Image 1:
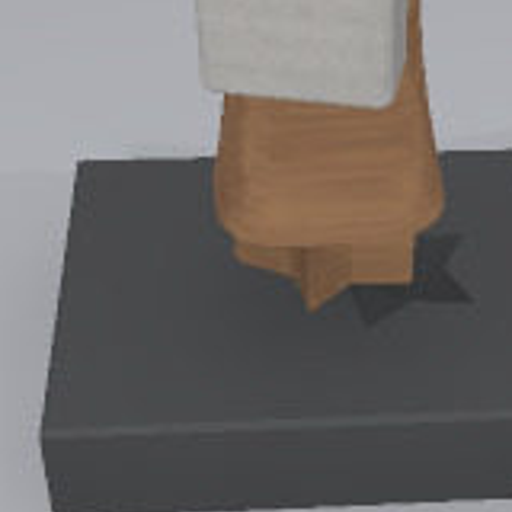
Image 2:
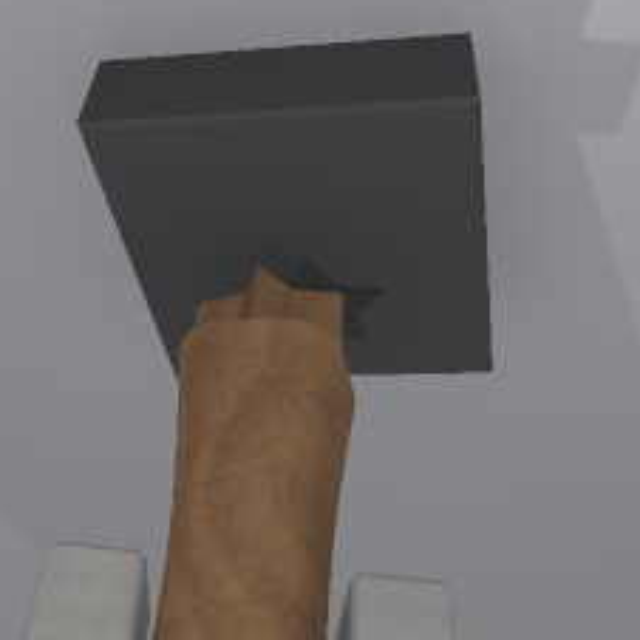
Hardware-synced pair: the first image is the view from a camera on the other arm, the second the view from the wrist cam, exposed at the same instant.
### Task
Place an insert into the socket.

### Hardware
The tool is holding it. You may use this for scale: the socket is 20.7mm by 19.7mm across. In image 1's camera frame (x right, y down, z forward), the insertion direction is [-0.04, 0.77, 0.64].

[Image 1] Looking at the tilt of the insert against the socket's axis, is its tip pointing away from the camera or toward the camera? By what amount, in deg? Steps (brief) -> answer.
Tip at (330, 255)
10 mm back along its center line: (328, 180)
If it were straight, that would be at (328, 180)
The difference has a component of 0.1 px toward the camera
At about 5.52 px/mm, that's 0.1 / 5.52 = 0.0 mm
Its back end leans asin(0.0 / 10) = 0° that way
Answer: 0°

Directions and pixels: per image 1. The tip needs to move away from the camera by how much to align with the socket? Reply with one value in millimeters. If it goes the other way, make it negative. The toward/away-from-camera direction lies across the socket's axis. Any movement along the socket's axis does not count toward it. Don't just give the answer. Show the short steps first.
Image 1: tip at (330, 255), socket at (391, 269)
Image 2: tip at (275, 311), socket at (316, 306)
Let g be the gap along the axis, d the offset away from image 1's camera, and s the offset to the right in image 1
s ≈ -6.8 mm
In image 1 it looks 1.5 mm out along the axis: 0.78 g + 0.62 d + 0.01 s = 1.5
In image 2 it looks -5.3 mm across the axis (right is positive): 0.99 d + 0.12 s = -5.3
Solving: g = 5.6 mm, d = -4.5 mm
Answer: +4.5

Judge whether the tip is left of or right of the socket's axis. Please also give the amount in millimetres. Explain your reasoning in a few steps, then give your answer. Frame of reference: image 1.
Tip at (330, 255), socket at (391, 269)
Gap along the axis ≈ 5.5 mm
Pushed straight in, it lands at (331, 295)
Its miss has a component of 60.6 px left
Scale that way ≈ 8.94 px/mm
Offset = 60.6 / 8.94 = 6.8 mm
Answer: left, 6.8 mm

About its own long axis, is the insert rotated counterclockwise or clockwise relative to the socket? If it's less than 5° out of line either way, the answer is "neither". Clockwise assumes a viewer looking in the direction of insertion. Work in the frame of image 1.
neither
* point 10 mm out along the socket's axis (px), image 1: (392, 198)
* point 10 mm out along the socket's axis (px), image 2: (312, 372)
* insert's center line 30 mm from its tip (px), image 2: (250, 563)
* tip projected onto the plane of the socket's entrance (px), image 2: (278, 276)

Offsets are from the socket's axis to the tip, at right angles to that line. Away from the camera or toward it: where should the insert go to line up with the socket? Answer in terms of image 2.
Away from it

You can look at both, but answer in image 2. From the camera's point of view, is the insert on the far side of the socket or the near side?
The near side
